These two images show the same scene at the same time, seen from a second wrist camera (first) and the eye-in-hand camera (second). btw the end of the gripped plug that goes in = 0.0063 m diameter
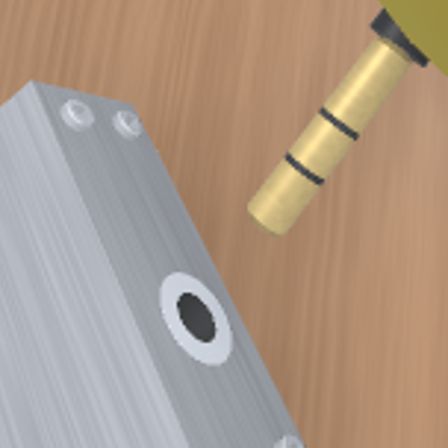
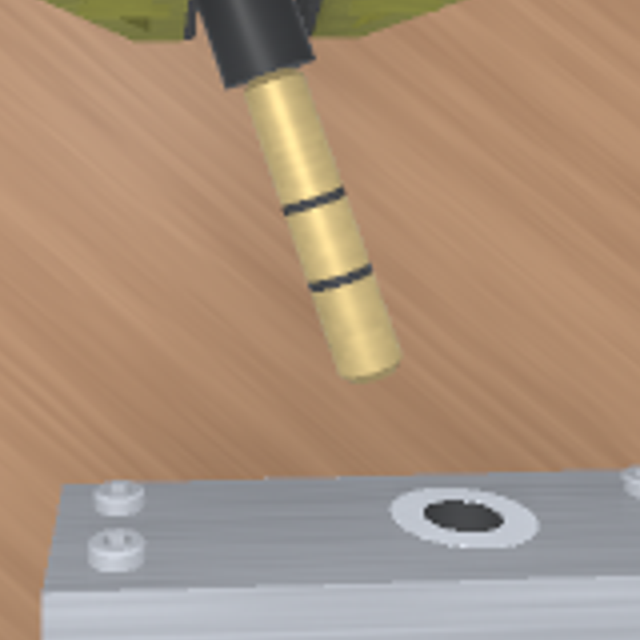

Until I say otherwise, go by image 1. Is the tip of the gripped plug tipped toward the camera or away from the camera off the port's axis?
toward
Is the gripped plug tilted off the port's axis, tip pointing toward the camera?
yes
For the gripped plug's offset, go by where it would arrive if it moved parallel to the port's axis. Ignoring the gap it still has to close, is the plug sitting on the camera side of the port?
No
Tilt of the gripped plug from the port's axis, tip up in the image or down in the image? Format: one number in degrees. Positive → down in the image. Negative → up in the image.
15
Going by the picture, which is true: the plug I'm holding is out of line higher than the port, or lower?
higher
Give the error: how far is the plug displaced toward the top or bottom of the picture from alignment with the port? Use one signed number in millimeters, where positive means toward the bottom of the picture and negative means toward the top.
-3.9 mm
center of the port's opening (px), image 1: (196, 317)
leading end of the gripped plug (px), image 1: (261, 225)
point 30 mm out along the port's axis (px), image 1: (383, 168)
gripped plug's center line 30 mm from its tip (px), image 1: (396, 46)
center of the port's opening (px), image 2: (462, 516)
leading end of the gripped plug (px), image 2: (373, 375)
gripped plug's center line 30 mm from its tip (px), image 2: (270, 74)
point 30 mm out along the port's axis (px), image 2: (445, 167)
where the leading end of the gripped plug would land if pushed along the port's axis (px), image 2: (378, 489)
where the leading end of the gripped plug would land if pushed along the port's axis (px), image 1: (204, 272)
